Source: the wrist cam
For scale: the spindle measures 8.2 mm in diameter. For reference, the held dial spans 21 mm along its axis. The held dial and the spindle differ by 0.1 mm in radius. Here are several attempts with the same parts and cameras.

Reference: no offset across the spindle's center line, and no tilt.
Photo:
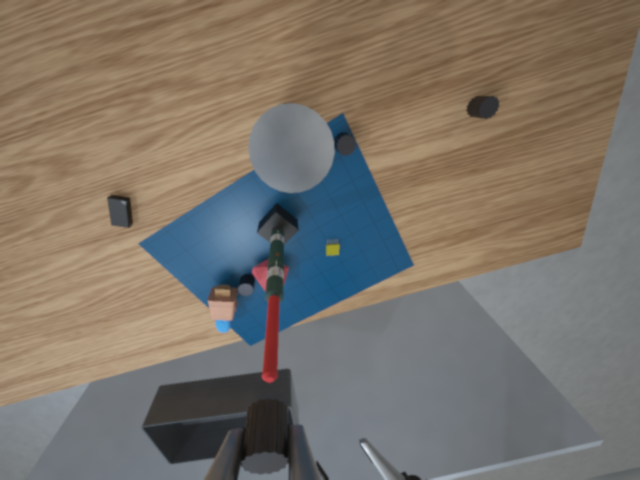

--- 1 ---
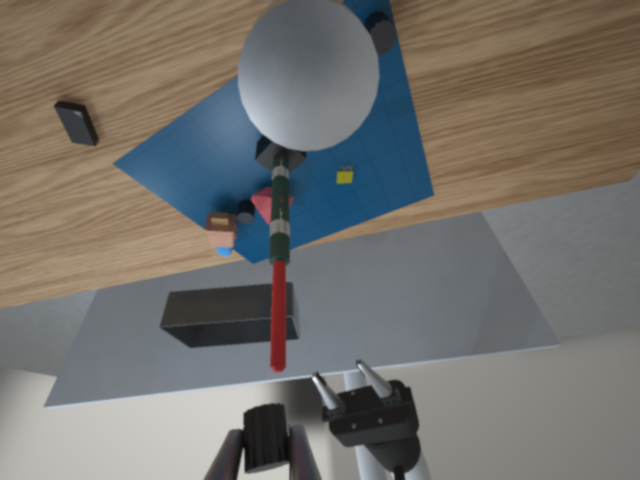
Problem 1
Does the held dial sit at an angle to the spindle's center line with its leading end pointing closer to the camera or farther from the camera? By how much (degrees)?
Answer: Farther, 8°
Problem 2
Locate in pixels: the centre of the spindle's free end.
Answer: (278, 371)
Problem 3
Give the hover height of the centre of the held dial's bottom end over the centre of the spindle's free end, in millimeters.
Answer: 15.8 mm

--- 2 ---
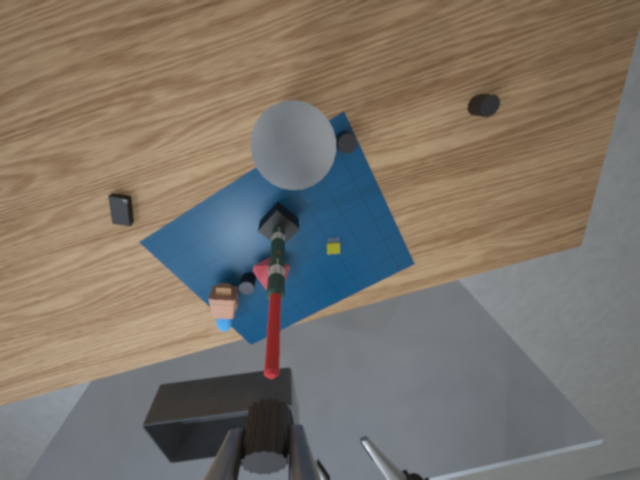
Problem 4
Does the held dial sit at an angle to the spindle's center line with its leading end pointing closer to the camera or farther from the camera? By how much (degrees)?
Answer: Farther, 1°
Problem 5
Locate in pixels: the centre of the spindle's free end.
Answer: (271, 376)
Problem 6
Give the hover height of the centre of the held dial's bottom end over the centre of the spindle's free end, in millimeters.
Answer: 16.7 mm
